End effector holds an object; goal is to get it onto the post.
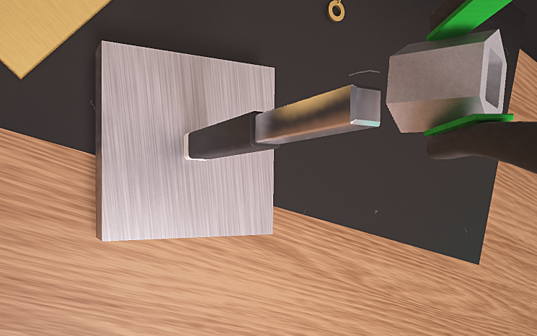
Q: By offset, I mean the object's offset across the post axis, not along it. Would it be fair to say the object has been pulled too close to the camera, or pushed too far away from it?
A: pushed
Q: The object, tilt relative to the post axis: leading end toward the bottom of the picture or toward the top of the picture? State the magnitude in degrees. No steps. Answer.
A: 8° up
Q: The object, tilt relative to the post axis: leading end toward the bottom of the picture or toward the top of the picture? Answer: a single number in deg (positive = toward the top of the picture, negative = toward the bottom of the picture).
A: +8
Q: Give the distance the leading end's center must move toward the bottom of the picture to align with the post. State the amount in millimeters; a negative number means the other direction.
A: +2.1
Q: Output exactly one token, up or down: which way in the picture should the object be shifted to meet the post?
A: down
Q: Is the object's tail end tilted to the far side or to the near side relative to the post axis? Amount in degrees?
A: 19° to the far side
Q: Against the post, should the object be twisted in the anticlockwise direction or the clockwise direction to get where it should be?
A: anticlockwise
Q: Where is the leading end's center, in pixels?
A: [403, 88]
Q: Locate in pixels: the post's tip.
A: [368, 104]
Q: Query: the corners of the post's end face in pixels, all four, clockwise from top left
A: [356, 86], [381, 90], [380, 122], [355, 120]
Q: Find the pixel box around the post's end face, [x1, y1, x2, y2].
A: [355, 86, 381, 122]
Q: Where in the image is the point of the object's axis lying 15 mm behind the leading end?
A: [457, 83]
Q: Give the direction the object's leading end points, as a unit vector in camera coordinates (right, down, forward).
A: [-0.73, -0.08, 0.68]
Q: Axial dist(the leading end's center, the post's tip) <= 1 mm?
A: no
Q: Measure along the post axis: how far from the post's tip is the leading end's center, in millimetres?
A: 12.4 mm
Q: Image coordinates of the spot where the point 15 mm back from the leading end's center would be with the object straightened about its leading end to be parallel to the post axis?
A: [447, 77]
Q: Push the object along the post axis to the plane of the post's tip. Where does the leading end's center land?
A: [374, 96]
